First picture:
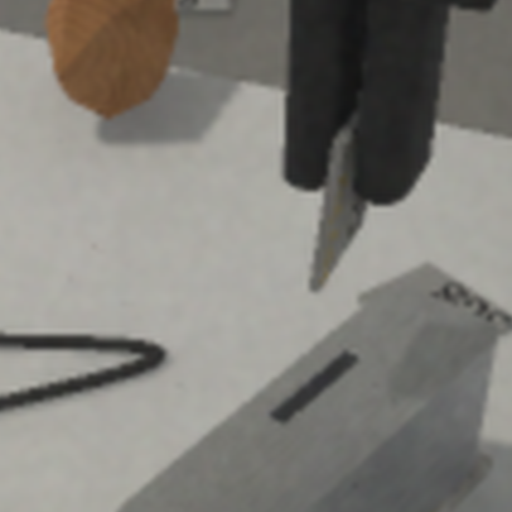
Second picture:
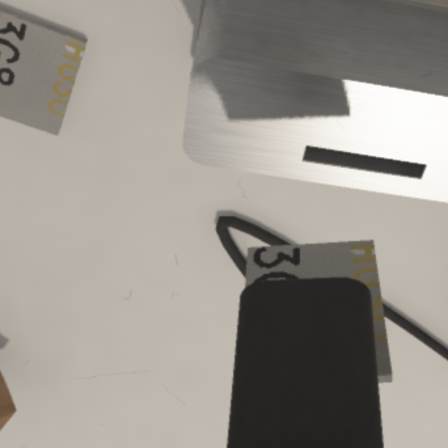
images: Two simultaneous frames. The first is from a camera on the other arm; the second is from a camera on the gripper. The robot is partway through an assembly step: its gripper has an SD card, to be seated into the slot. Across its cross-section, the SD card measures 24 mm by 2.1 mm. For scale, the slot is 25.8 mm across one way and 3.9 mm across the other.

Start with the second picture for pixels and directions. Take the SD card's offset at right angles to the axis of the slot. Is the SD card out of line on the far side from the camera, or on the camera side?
On the far side from the camera, 2 mm.
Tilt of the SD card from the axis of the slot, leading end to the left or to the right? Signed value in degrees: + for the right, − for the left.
-1
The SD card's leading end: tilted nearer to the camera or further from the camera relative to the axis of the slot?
further
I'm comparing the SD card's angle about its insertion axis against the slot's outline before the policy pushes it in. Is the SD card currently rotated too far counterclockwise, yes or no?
Yes.
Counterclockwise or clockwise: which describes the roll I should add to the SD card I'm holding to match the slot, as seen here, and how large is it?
Clockwise, 15°.
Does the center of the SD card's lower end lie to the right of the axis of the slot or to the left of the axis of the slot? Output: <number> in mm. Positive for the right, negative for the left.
-12
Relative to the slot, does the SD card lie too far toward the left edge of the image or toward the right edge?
It lies too far toward the left edge.
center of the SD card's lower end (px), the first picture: [336, 256]
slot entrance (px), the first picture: [316, 385]
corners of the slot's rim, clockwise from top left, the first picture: [267, 414], [346, 348], [363, 356], [284, 423]
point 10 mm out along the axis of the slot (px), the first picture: [319, 344]
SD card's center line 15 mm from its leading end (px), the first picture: [348, 190]
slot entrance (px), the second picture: [364, 162]
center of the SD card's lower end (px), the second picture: [310, 247]
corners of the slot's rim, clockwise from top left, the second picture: [306, 146], [426, 165], [420, 178], [303, 160]
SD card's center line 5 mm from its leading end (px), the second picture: [311, 264]
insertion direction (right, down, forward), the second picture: [0.00, -0.67, 0.74]
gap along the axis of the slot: 22 mm
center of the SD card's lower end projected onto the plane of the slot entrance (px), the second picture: [310, 171]
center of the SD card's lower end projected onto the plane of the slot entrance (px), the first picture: [328, 349]
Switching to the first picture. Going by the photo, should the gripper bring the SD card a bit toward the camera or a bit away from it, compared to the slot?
A bit toward the camera, 12 mm.
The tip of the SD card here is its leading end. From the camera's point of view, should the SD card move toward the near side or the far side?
Toward the near side.
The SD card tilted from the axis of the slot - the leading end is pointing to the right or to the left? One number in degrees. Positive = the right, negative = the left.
-5
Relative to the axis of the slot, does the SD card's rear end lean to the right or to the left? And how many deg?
5 degrees right
